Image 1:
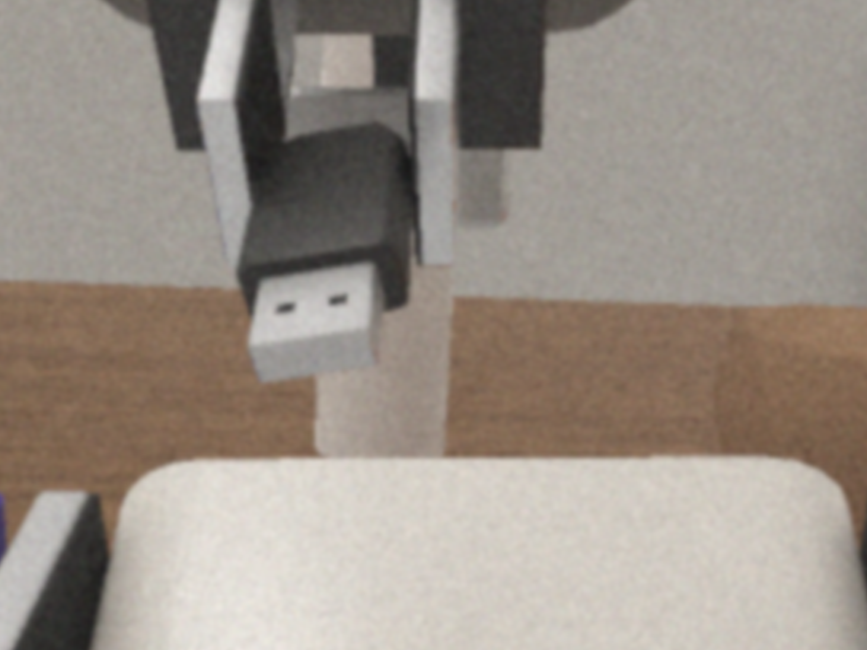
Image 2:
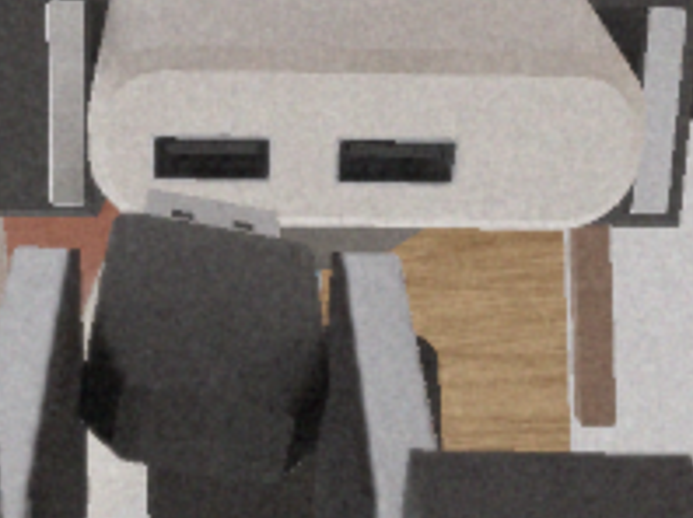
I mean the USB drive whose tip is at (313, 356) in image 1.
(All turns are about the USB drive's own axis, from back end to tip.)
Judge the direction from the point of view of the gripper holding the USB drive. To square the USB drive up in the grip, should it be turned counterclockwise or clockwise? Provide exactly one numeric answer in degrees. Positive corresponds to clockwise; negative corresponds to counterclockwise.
-10
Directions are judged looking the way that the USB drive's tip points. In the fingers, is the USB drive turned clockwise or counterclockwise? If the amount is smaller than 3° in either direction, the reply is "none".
Clockwise
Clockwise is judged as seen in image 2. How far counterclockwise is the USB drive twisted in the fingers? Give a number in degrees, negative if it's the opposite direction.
-10
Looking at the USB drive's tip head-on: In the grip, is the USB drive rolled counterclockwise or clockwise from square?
Counterclockwise
